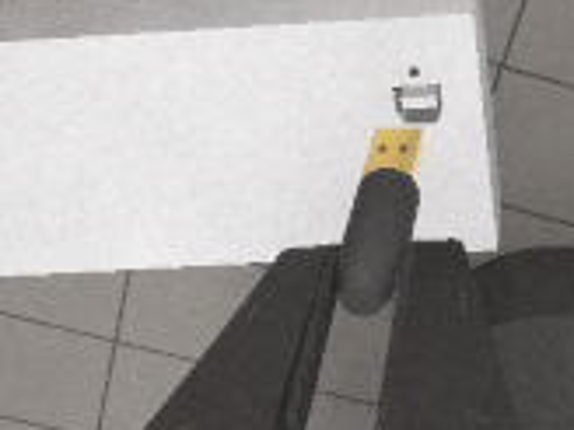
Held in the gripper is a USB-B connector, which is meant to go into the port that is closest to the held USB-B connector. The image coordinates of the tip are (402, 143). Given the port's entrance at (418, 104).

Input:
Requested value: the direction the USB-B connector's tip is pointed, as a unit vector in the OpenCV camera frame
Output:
[0.08, -0.62, 0.78]
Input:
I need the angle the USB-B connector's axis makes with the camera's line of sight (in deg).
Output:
41 degrees
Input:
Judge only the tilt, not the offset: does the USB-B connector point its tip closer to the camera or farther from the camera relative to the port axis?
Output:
Closer
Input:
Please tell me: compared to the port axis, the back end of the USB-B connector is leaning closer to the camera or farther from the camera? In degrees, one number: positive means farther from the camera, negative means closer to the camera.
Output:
+9
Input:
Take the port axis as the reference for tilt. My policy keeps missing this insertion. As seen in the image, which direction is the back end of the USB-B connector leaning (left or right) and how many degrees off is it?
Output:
Left, 2 degrees
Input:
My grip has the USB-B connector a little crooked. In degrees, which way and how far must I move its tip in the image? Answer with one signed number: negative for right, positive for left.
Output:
2°
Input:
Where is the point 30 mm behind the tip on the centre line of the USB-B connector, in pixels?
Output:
(369, 269)
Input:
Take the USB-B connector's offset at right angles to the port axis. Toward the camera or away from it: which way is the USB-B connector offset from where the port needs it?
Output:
Toward
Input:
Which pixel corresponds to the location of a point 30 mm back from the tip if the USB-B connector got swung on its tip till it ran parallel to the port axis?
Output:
(381, 246)
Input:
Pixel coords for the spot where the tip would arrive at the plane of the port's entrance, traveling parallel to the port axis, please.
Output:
(413, 87)
